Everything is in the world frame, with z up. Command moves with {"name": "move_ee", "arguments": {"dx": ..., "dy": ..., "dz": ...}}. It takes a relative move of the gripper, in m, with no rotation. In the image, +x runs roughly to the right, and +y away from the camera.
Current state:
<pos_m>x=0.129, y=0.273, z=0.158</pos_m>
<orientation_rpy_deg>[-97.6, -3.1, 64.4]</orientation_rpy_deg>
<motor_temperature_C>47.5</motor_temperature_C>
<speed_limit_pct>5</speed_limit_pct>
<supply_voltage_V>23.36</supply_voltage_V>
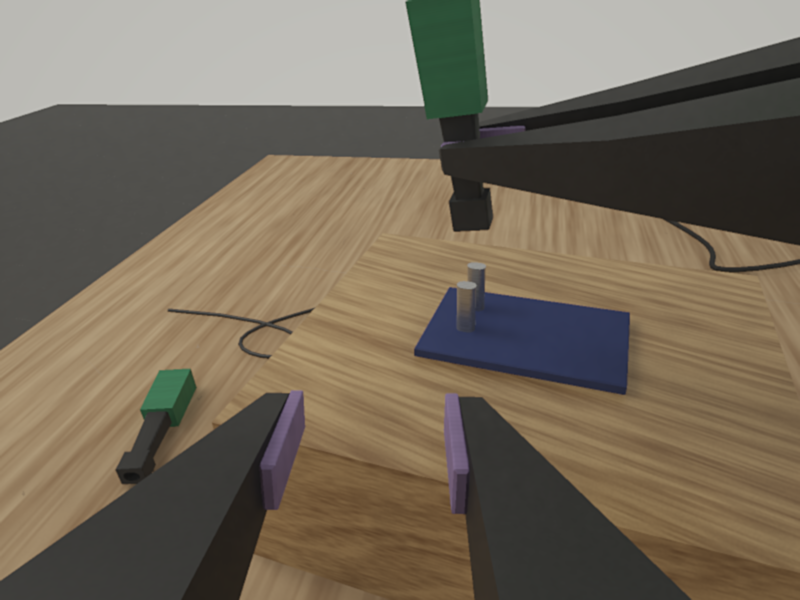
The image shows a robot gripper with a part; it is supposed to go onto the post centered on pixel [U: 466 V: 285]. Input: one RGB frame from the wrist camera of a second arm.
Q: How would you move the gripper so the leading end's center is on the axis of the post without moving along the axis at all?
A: {"name": "move_ee", "arguments": {"dx": -0.001, "dy": 0.009, "dz": 0.000}}
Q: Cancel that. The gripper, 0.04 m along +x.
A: {"name": "move_ee", "arguments": {"dx": 0.040, "dy": 0.000, "dz": 0.000}}
